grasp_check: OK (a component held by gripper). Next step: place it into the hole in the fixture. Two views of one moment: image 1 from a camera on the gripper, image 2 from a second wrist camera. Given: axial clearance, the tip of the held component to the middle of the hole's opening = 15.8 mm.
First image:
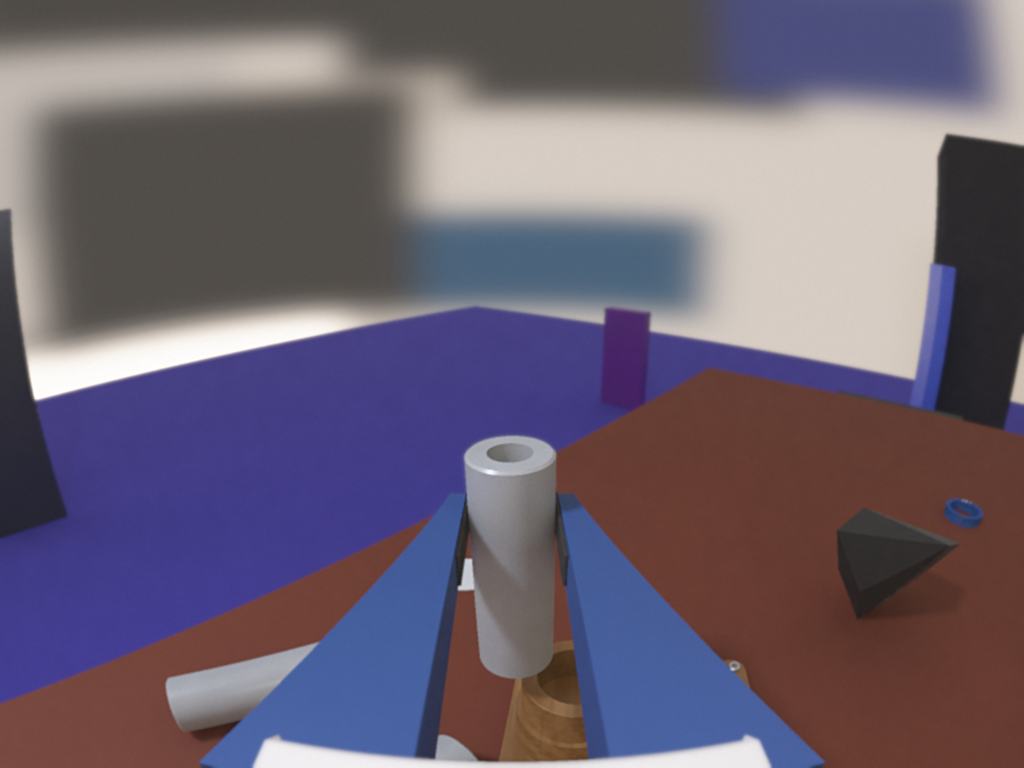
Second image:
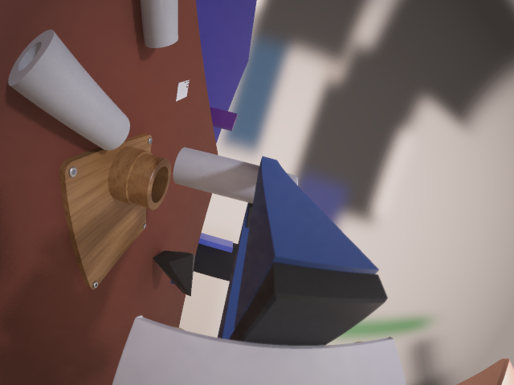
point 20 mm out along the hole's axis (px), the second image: [184, 192]
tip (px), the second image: [180, 165]
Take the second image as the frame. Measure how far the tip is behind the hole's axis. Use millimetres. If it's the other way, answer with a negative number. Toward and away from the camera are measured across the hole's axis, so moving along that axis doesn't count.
-14
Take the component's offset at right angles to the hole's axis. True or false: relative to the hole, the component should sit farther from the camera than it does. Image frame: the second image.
True
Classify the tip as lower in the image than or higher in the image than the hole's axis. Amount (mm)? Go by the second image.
higher, 17 mm
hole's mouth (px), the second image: [160, 184]
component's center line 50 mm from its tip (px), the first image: [512, 531]
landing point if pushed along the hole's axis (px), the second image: [160, 159]
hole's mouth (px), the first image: [576, 675]
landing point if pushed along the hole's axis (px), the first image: [516, 681]
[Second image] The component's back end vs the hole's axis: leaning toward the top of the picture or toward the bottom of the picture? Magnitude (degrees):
up, 1°
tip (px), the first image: [516, 652]
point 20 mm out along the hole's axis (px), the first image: [580, 637]
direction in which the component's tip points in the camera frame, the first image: [0.03, 0.96, 0.29]
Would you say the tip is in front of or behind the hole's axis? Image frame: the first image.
in front
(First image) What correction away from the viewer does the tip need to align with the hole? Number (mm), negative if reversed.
4
